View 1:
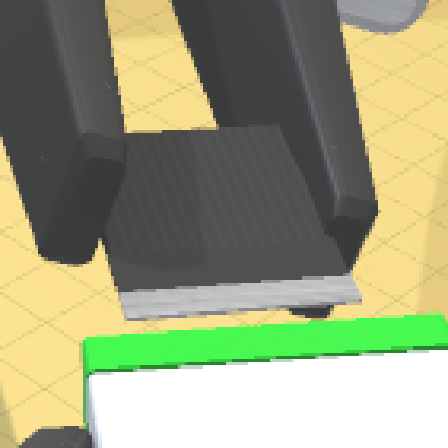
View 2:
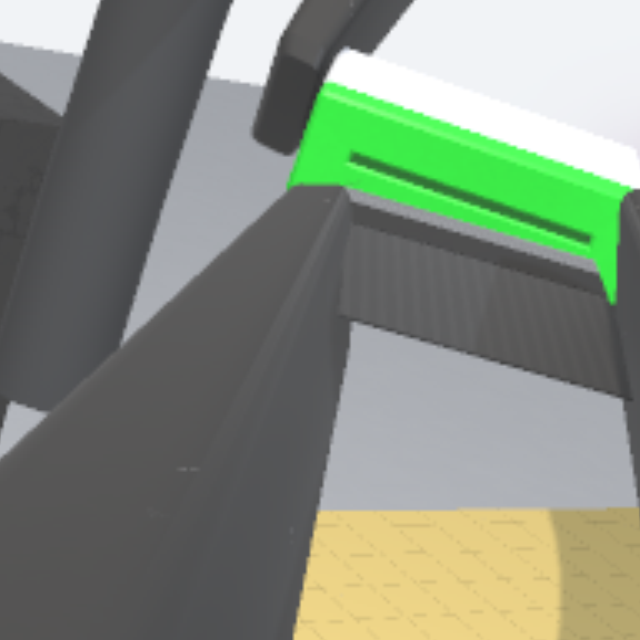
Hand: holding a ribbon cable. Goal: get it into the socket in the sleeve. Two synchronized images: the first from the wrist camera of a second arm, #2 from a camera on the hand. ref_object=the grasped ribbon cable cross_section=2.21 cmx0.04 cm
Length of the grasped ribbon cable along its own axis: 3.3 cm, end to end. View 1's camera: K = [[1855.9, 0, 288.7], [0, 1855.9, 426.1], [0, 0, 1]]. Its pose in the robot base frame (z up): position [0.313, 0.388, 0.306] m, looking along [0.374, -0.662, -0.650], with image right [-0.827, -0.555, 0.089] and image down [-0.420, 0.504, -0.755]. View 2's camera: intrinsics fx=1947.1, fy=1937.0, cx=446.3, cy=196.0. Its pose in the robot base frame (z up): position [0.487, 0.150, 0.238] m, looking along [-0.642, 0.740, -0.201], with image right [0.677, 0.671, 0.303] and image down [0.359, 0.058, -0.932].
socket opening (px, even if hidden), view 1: (263, 368)
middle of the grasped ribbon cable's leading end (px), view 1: (246, 310)
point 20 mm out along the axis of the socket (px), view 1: (228, 241)
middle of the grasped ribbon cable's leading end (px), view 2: (470, 225)
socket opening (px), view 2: (470, 200)
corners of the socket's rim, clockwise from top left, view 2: (353, 154), (590, 237), (586, 246), (349, 163)
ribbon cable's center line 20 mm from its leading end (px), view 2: (483, 301)
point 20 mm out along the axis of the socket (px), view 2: (467, 261)
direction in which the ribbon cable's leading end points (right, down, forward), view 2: [-0.04, -0.27, 0.96]
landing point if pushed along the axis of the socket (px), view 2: (471, 200)
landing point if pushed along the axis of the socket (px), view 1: (262, 368)
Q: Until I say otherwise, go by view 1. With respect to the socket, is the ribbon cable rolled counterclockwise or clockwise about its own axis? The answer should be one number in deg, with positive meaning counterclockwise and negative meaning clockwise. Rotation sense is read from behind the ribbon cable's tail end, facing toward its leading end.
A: 2
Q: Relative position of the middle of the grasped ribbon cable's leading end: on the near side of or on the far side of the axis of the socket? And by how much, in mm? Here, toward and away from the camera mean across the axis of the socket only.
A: 0 mm
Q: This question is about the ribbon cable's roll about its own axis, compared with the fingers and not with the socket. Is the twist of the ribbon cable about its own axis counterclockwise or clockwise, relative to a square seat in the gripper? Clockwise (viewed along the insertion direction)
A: clockwise
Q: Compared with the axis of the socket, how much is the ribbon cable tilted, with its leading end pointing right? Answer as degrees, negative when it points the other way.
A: 4
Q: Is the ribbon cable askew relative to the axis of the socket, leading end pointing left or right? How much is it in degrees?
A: 4° right
